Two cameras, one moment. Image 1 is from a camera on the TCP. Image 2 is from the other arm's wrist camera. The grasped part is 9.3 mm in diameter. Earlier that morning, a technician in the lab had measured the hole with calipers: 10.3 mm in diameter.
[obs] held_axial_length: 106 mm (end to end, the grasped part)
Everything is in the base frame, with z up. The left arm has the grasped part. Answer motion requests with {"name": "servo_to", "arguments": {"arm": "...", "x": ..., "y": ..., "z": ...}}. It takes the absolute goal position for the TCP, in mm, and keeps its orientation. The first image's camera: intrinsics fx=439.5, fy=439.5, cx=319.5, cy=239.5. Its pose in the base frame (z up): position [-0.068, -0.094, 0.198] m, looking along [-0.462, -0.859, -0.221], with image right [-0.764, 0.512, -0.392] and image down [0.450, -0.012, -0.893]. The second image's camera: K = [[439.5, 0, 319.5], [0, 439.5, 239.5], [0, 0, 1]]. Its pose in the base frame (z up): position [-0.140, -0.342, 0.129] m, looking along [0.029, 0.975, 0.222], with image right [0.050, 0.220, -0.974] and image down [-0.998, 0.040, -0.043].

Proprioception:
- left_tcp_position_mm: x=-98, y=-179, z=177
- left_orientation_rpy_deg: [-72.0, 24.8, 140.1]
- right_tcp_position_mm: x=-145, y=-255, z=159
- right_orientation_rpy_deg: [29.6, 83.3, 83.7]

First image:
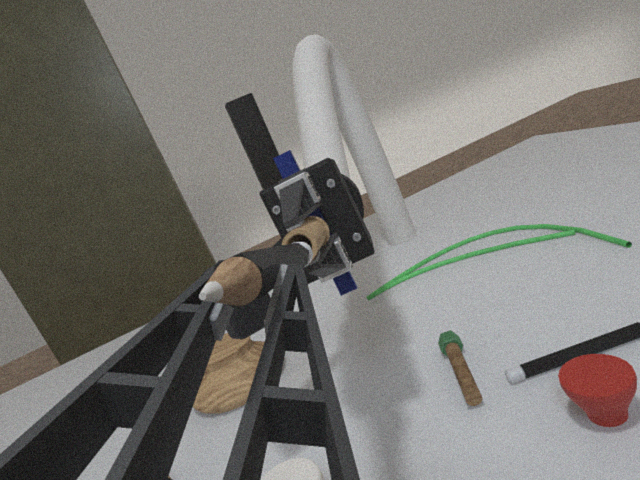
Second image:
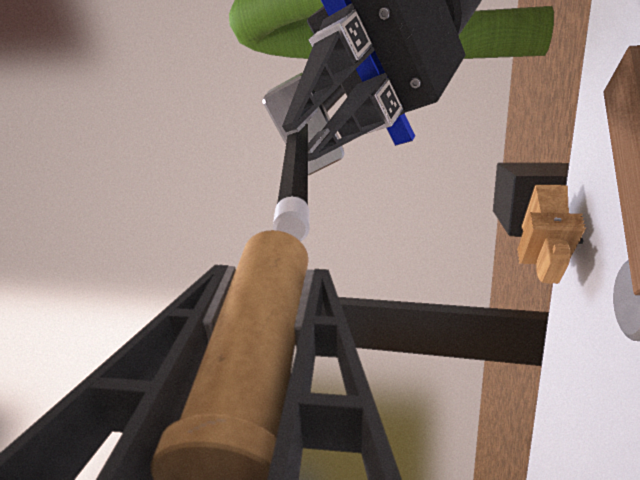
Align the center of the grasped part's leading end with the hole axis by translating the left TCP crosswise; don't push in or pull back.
{"name": "servo_to", "arguments": {"arm": "left", "x": -96, "y": -180, "z": 178}}
